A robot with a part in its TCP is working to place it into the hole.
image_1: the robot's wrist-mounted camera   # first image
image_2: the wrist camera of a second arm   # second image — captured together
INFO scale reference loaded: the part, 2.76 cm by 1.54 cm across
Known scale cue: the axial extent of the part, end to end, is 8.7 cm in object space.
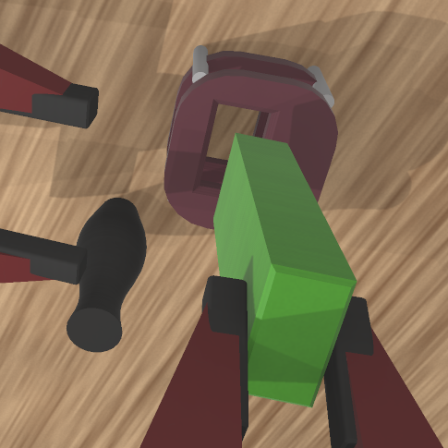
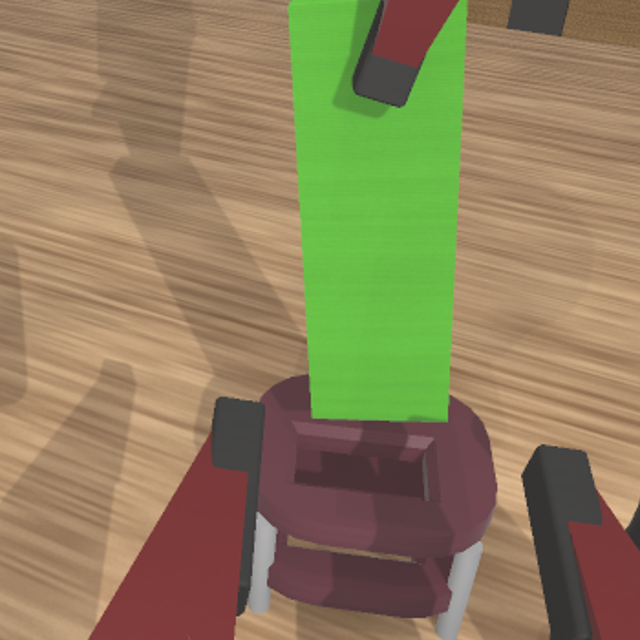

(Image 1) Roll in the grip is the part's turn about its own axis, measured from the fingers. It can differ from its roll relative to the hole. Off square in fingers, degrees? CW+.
+3.5°
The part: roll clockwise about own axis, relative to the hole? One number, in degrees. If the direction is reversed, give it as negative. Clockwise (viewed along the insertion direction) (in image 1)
1.5
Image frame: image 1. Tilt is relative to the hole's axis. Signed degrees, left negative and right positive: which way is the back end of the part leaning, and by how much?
+2.6°
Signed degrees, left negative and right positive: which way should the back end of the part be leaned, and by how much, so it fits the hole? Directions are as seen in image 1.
-2.6°
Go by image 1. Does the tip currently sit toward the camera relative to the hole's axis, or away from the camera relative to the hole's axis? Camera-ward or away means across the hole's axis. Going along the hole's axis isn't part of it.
Away
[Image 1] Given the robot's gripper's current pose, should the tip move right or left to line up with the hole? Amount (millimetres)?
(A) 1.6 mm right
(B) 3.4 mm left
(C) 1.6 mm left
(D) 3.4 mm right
B
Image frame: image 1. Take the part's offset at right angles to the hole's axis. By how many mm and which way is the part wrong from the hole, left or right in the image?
3.4 mm right
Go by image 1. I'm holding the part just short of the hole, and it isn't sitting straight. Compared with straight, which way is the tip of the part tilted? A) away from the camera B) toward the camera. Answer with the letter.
A
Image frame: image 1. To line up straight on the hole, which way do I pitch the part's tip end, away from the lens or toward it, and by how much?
Toward the lens, 7.4°
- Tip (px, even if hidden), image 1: (249, 180)
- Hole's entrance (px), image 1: (234, 153)
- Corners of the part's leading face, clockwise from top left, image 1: (237, 135), (282, 144), (260, 224), (216, 215)
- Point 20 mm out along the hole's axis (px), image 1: (237, 182)
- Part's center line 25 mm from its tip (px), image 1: (257, 212)
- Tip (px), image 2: (379, 400)
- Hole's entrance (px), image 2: (362, 459)
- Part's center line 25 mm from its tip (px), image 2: (378, 302)
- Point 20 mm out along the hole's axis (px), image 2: (374, 388)
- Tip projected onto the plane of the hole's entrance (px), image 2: (371, 447)
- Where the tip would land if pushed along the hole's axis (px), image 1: (246, 161)
